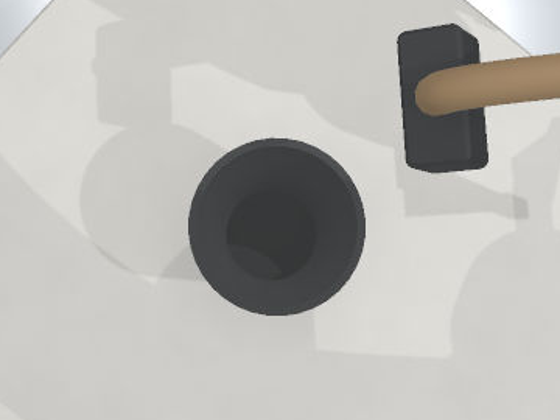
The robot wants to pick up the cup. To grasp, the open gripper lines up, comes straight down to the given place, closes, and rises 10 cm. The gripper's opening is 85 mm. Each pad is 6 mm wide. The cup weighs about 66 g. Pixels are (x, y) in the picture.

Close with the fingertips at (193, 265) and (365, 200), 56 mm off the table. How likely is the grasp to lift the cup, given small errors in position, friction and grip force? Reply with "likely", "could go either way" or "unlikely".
likely
